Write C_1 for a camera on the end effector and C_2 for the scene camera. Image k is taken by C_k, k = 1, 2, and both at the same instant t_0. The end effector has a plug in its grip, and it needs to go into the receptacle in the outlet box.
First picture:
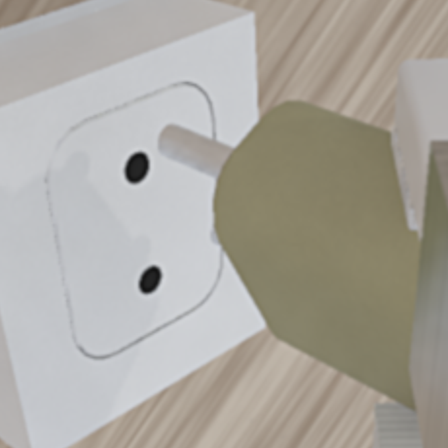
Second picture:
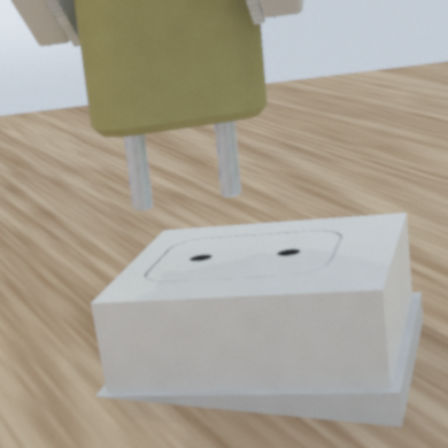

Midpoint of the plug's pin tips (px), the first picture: [194, 186]
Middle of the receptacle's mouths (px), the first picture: [144, 226]
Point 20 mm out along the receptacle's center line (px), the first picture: [236, 272]
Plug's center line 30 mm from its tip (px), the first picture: [368, 263]
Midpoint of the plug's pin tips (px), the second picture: [187, 202]
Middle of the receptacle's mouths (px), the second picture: [244, 255]
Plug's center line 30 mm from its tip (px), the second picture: [171, 55]
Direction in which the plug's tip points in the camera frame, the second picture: [0.13, 0.94, 0.32]
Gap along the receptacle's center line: 12.4 mm
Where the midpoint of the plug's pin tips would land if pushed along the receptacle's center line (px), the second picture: [195, 258]
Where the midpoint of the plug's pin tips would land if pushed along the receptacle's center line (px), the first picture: [136, 160]

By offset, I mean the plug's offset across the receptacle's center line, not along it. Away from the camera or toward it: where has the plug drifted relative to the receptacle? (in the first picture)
Toward it

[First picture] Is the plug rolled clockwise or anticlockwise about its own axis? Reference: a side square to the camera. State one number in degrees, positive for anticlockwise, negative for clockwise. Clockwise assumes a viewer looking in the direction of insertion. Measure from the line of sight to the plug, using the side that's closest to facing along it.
-25.7

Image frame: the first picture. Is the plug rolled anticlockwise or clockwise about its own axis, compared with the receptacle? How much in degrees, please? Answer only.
Anticlockwise, 26.5°

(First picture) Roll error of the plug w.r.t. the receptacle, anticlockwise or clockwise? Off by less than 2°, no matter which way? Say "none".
Anticlockwise

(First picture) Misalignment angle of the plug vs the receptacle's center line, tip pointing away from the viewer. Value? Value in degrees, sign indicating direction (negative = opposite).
-2.6

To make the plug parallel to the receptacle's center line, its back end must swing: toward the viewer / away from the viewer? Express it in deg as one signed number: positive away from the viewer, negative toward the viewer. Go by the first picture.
-2.6

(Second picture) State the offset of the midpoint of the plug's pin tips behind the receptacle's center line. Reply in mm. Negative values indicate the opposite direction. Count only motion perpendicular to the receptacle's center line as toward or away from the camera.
2.9

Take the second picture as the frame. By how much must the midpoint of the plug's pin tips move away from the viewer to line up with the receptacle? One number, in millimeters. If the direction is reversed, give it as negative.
-2.9
